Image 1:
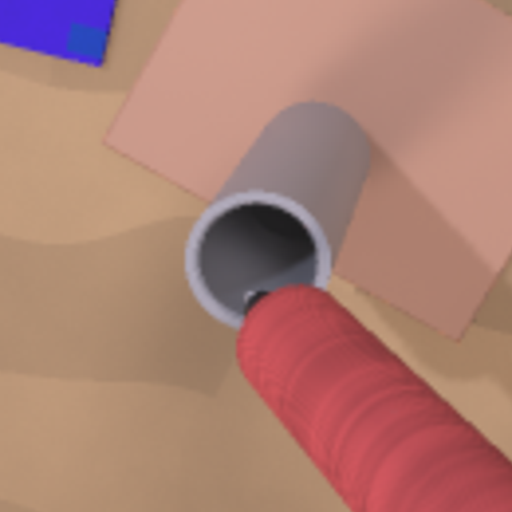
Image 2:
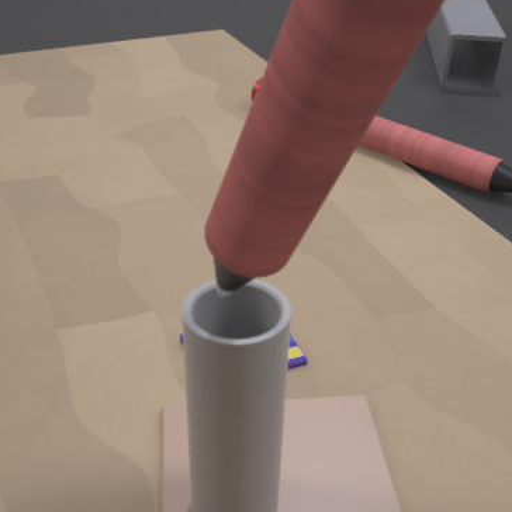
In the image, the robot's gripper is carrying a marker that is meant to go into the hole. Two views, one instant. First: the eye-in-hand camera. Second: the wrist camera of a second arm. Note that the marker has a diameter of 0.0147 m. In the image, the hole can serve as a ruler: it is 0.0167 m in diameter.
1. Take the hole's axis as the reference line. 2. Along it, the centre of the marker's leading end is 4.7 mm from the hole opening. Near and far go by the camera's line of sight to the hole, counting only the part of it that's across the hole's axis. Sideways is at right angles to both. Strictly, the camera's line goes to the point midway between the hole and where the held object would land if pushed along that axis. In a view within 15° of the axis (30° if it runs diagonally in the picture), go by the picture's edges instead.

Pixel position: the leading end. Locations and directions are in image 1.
(251, 295)
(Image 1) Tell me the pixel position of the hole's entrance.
(257, 262)
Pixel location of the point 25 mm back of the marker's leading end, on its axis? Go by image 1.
(310, 359)
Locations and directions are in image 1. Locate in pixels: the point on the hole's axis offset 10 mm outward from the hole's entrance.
(245, 286)
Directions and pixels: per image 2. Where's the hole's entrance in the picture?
(236, 308)
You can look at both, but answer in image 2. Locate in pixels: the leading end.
(221, 293)
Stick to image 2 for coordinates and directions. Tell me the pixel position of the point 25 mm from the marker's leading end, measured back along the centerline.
(261, 213)
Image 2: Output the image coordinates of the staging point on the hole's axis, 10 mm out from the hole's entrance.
(237, 264)
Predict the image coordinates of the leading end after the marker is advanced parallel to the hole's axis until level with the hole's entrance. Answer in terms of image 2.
(221, 314)
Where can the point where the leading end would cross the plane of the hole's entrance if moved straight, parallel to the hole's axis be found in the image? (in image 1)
(257, 284)
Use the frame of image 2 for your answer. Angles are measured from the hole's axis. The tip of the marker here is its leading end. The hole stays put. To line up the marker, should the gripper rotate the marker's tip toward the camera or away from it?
Rotate the tip 23° toward the camera.
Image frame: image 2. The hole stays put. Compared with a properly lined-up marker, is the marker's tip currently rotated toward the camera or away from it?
The tip is rotated 23° away from the camera.
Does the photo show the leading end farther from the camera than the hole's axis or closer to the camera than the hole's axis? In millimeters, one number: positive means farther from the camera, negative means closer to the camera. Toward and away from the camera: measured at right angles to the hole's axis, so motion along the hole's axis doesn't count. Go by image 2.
-2
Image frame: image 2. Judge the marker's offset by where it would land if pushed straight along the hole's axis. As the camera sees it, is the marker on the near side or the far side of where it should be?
the near side
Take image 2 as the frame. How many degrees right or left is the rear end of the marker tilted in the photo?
14° right.
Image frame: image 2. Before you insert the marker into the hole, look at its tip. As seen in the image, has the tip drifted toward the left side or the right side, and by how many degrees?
The left side, 14 degrees
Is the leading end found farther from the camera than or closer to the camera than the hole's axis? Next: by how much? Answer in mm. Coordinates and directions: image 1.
3 mm farther
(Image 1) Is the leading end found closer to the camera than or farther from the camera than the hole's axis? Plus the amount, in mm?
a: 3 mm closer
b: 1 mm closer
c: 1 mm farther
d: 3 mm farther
d
